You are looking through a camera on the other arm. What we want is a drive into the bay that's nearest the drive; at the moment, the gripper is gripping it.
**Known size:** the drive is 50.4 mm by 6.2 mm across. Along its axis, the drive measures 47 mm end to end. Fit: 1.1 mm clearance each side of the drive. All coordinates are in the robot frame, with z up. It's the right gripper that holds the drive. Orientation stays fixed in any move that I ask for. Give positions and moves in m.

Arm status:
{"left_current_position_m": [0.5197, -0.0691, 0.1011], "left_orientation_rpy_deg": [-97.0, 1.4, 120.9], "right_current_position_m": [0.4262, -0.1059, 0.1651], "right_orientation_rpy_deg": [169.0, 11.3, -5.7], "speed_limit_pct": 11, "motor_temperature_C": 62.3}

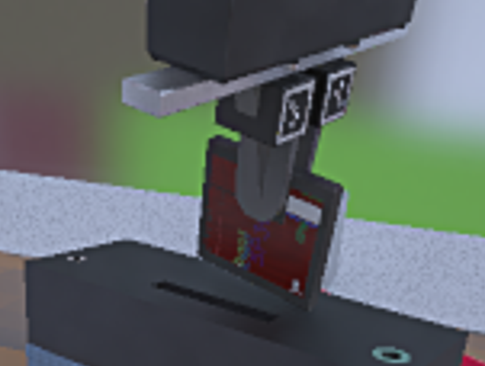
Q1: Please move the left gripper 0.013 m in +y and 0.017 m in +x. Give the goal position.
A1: [0.5367, -0.0561, 0.1011]
